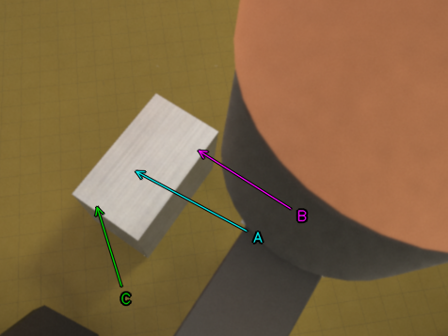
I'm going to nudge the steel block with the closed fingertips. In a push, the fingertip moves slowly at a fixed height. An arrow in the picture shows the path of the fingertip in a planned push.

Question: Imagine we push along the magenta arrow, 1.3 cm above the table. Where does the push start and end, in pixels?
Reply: From (290, 208) to (199, 150)

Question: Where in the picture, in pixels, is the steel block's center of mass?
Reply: (151, 179)

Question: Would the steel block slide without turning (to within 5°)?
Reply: No.
